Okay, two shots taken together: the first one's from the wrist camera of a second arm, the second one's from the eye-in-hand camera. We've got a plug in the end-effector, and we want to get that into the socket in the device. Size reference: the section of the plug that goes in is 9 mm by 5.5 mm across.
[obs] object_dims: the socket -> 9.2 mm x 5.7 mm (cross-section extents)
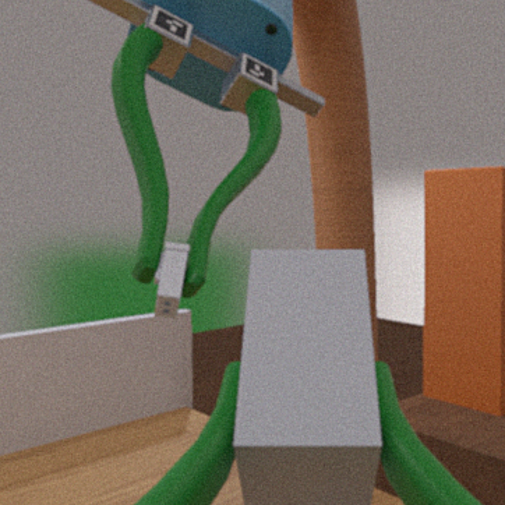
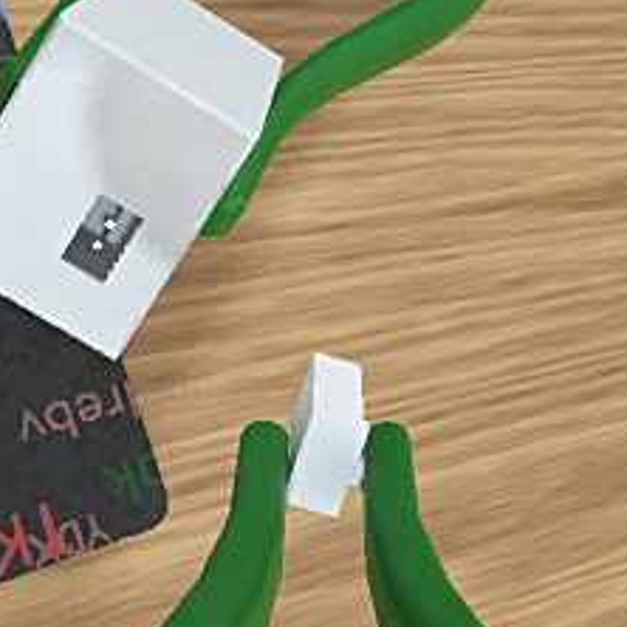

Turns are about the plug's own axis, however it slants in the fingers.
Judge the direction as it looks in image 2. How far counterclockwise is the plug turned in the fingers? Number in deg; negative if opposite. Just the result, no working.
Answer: -18
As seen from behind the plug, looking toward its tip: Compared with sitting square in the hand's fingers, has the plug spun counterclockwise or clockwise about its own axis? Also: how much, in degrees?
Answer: 18° clockwise
